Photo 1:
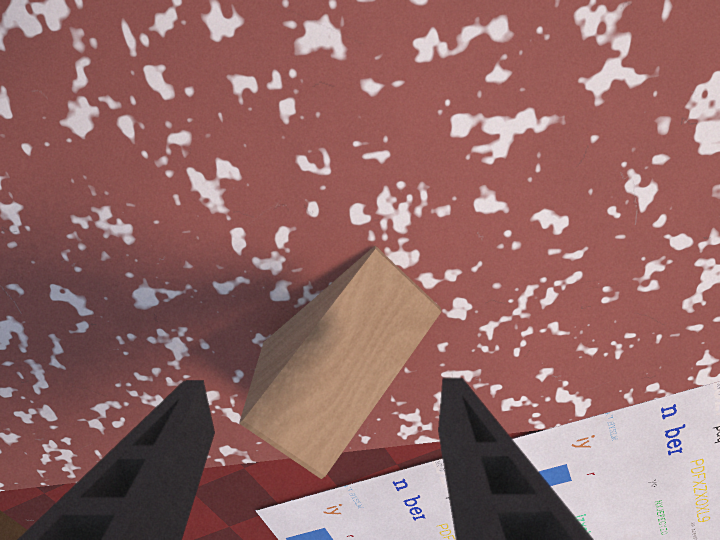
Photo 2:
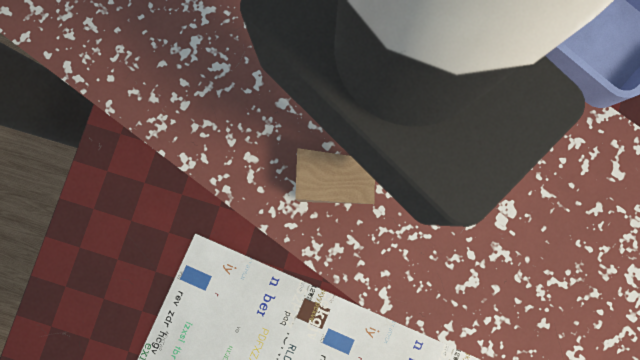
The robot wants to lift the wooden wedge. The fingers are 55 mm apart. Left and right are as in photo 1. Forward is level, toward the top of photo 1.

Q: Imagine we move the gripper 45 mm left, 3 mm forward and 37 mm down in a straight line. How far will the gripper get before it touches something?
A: All the way
